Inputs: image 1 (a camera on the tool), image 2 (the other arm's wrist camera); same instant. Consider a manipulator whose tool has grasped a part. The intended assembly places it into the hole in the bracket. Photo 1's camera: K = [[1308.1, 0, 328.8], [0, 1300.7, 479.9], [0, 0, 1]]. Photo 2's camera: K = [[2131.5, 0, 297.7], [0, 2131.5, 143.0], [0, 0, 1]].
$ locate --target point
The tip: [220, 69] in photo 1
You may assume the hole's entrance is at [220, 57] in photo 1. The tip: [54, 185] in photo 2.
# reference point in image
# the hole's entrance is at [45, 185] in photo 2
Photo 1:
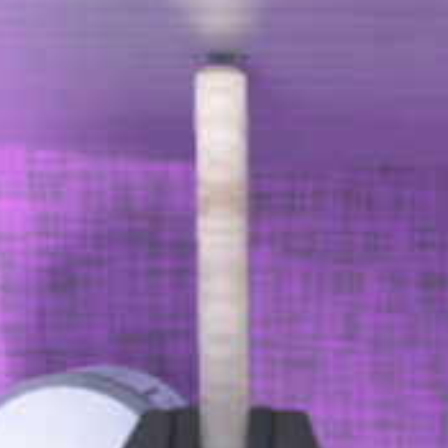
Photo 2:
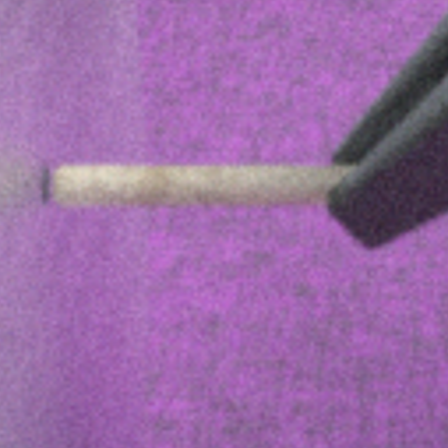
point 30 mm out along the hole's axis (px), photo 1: [223, 358]
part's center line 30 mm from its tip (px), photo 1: [223, 369]
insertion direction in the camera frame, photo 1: [0.00, -0.99, -0.12]
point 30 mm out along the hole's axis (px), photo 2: [287, 185]
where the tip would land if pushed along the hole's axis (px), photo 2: [45, 185]
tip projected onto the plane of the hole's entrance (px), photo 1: [220, 57]
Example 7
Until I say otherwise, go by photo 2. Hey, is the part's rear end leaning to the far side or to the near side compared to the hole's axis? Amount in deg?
0 degrees
